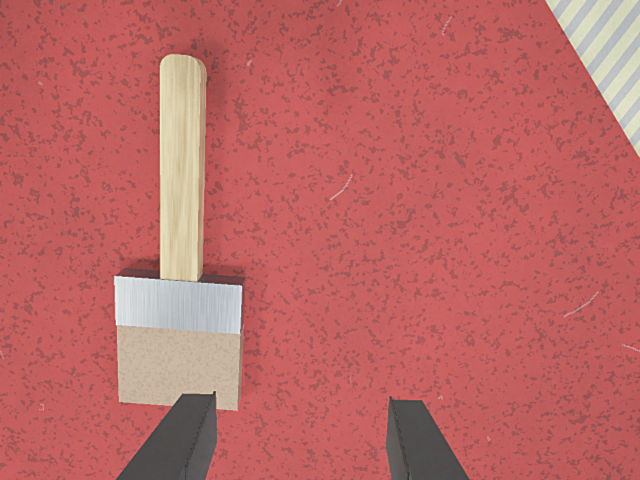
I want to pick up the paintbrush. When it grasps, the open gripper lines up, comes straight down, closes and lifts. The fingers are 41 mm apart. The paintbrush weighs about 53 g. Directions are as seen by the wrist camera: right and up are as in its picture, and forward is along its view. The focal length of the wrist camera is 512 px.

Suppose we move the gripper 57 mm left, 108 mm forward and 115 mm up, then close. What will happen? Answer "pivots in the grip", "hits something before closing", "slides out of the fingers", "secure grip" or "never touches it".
secure grip
